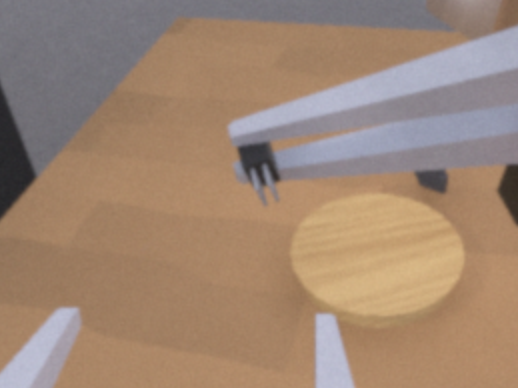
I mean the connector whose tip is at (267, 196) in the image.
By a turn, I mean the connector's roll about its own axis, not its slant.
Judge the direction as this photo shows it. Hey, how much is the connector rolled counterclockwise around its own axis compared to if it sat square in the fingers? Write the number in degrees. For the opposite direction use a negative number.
14
